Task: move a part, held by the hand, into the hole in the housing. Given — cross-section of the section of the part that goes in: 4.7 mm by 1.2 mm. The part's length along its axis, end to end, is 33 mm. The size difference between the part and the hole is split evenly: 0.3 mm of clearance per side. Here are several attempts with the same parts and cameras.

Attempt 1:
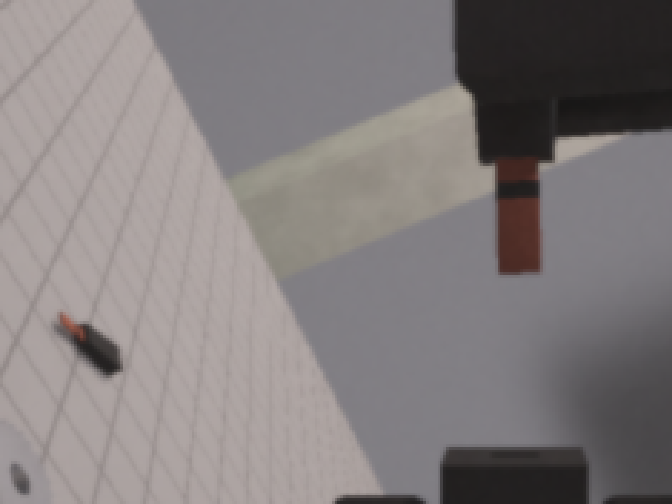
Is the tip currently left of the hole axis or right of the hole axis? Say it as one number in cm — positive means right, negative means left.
0.05
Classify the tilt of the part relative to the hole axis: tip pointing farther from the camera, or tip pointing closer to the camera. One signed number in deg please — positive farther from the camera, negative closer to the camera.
-7
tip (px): [519, 273]
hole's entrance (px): [514, 455]
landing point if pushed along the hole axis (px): [519, 460]

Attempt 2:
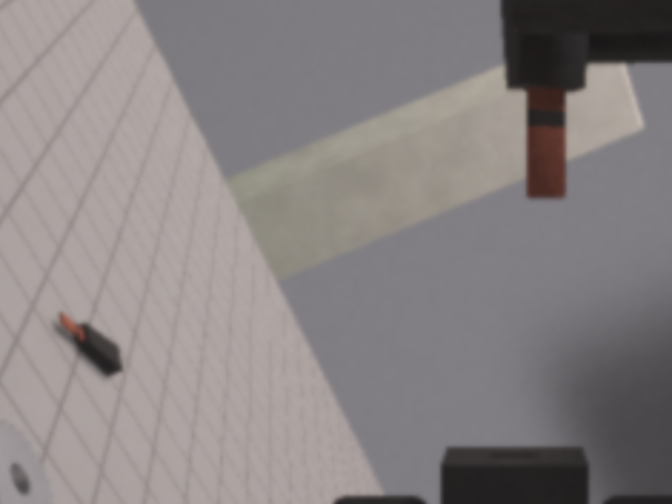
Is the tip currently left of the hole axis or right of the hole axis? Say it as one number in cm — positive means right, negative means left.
0.34
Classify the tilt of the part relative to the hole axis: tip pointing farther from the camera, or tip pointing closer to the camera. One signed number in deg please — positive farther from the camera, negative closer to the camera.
0
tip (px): [545, 198]
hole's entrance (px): [514, 455]
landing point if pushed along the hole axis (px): [545, 449]

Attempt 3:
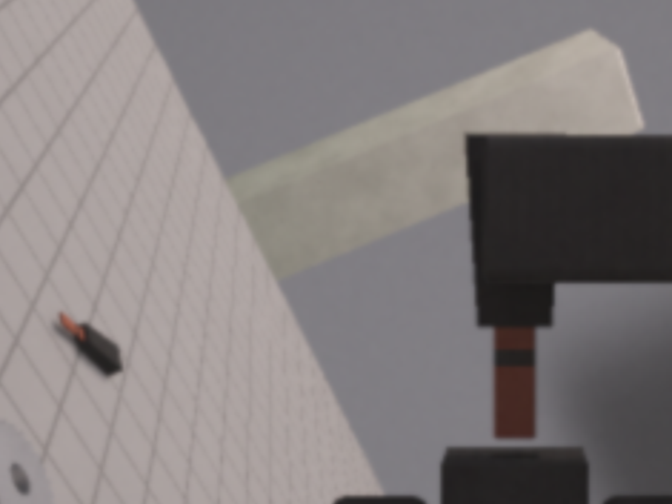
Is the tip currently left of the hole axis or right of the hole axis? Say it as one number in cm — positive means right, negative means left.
0.00
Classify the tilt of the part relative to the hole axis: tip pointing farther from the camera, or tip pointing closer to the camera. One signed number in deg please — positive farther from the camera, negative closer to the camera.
0
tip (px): [514, 438]
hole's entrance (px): [514, 455]
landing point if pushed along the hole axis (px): [514, 455]

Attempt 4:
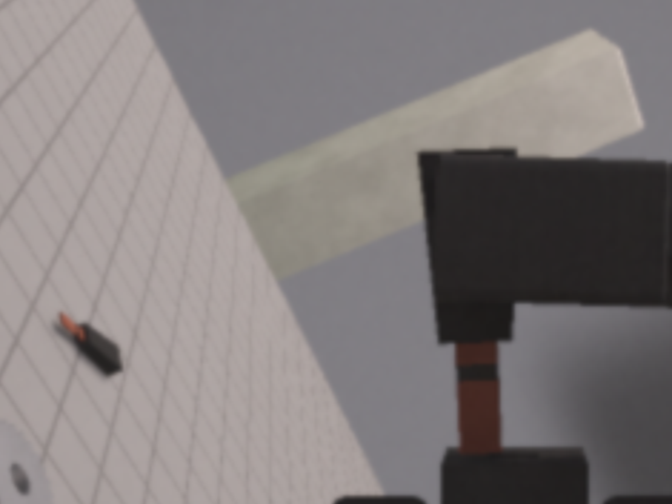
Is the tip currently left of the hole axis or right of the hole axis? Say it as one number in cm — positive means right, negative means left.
-0.37
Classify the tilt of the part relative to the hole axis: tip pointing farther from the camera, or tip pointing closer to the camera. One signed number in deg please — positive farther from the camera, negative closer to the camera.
1
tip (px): [480, 452]
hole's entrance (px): [514, 455]
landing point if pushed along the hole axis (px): [480, 454]

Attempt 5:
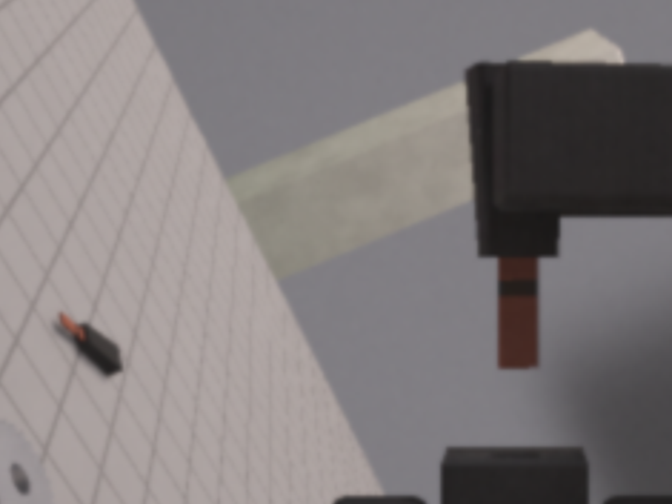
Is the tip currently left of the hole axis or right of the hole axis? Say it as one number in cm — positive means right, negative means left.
0.04
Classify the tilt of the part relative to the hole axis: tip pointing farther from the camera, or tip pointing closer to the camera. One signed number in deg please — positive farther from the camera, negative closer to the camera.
0
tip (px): [518, 368]
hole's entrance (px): [514, 455]
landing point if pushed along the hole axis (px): [518, 453]

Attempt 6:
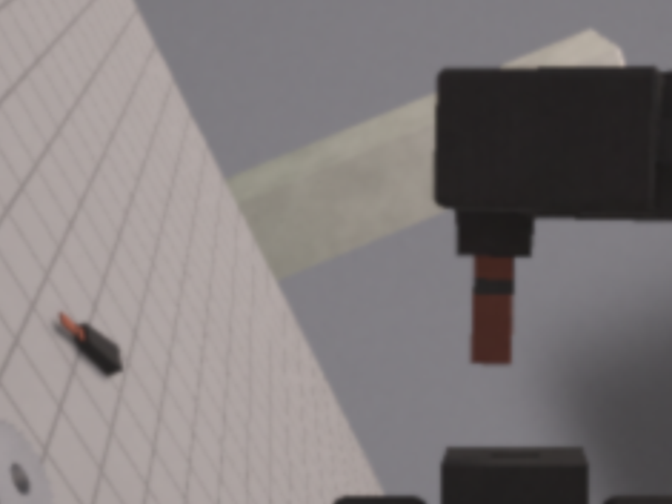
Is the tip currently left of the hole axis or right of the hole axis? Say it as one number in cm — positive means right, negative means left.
-0.26
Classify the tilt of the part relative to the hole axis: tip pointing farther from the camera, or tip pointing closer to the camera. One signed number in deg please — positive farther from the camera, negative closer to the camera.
0
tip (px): [490, 364]
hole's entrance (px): [514, 455]
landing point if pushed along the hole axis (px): [490, 446]

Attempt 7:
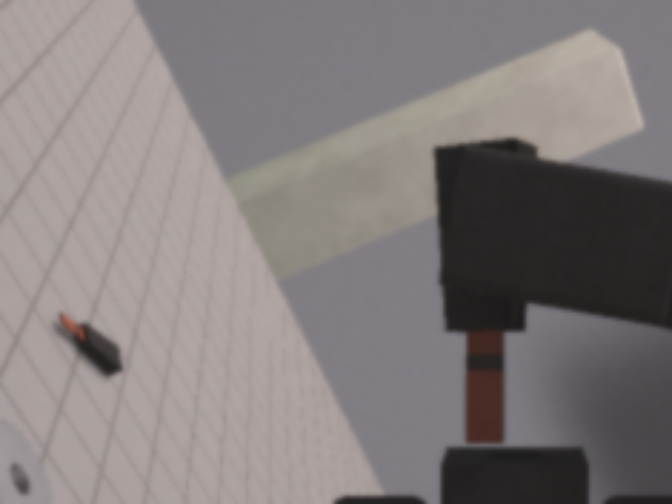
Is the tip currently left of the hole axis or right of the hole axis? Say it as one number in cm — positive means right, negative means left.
-0.33
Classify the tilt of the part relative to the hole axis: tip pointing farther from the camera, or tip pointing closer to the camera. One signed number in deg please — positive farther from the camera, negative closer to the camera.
-7
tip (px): [484, 443]
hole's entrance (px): [514, 455]
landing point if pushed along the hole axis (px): [484, 455]

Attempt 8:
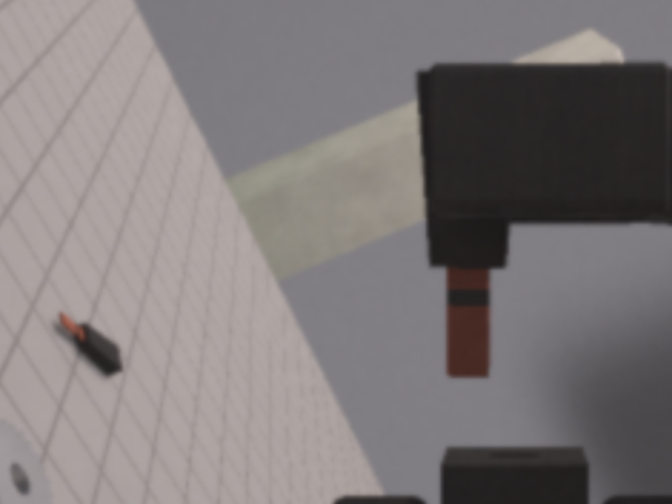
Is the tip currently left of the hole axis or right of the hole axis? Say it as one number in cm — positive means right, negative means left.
-0.51
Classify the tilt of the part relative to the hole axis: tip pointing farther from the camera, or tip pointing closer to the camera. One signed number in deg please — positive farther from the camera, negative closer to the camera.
6
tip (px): [468, 376]
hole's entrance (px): [514, 455]
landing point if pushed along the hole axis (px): [468, 453]
